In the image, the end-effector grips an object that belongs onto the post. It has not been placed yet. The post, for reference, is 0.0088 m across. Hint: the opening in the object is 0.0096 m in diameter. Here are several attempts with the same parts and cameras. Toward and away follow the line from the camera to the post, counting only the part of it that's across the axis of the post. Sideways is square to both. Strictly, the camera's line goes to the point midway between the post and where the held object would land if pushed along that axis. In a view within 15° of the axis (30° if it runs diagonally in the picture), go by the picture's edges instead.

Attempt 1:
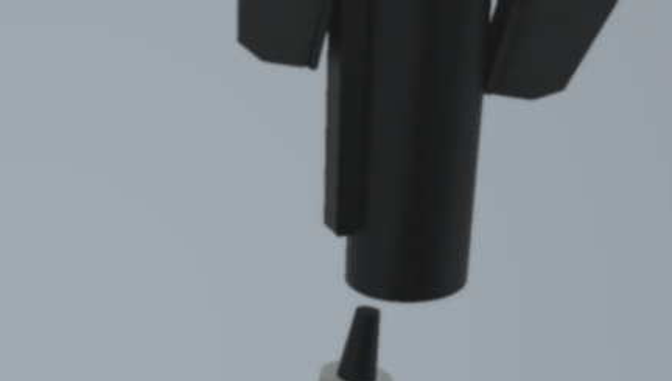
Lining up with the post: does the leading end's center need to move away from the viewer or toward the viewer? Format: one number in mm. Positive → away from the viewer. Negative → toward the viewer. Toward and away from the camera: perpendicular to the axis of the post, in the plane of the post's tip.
-3

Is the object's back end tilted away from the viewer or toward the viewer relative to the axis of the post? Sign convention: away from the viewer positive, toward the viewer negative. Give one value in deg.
-3

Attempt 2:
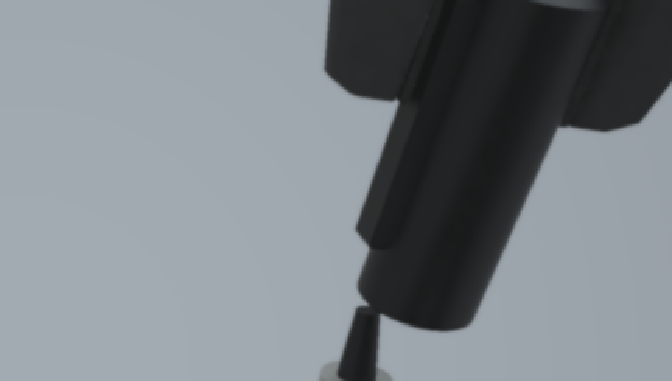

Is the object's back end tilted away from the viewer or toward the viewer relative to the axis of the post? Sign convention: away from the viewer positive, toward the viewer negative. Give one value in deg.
-4

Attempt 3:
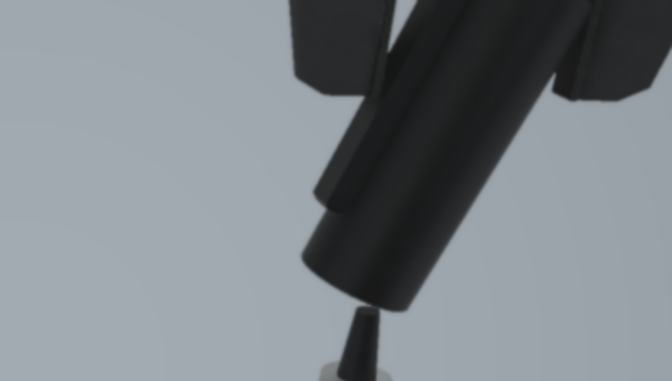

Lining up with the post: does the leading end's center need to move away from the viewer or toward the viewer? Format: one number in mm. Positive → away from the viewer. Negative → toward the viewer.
1

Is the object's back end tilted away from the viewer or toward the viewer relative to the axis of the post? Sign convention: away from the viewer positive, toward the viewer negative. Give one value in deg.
8

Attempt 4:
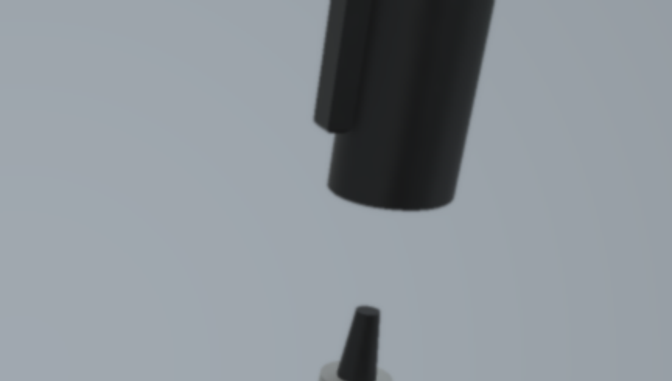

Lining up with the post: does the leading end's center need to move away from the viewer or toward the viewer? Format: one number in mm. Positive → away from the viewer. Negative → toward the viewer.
0

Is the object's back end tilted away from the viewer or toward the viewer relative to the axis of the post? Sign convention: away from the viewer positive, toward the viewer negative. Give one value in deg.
0

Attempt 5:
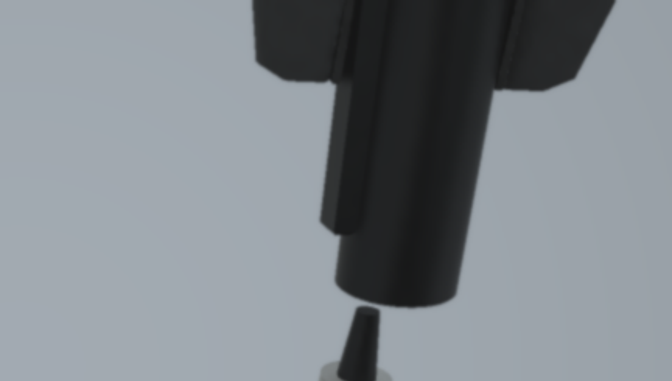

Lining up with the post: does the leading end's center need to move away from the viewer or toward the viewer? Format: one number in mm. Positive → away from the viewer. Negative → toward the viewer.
-1

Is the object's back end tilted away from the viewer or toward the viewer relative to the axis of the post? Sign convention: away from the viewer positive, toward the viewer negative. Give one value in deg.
1

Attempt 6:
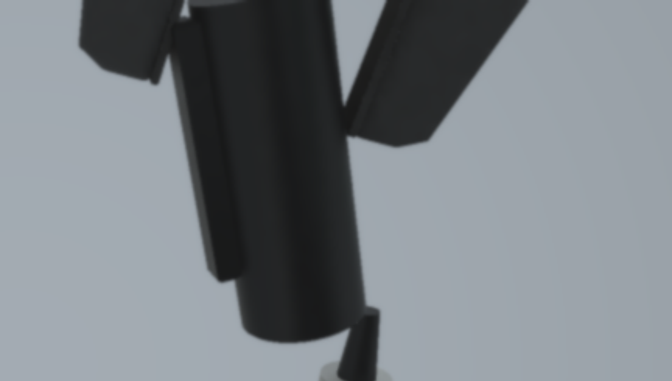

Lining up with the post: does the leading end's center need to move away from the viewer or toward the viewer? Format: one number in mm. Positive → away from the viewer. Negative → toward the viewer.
8

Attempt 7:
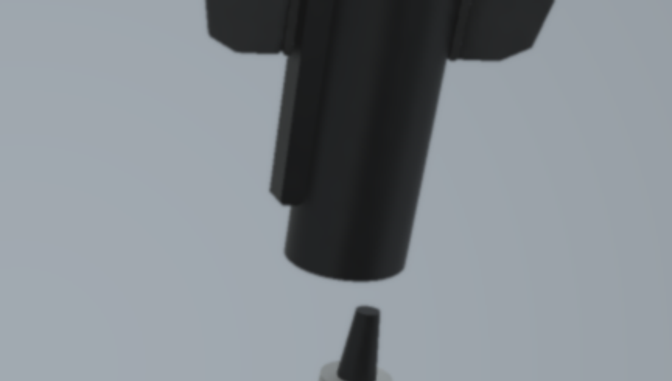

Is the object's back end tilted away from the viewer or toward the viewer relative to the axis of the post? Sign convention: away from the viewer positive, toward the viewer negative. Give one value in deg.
-1

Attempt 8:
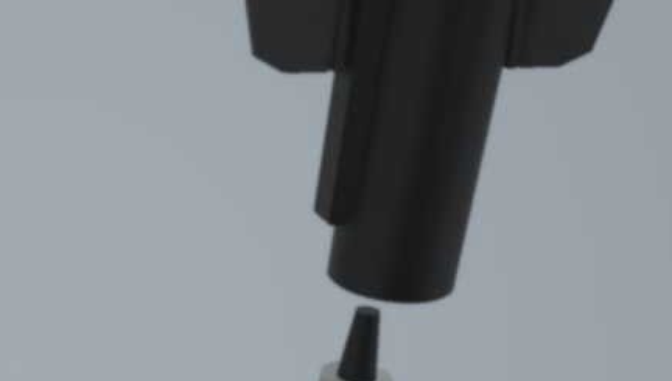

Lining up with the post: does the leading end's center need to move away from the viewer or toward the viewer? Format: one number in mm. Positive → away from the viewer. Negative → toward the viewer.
4

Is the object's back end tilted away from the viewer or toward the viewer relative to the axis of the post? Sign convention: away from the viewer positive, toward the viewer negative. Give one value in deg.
0
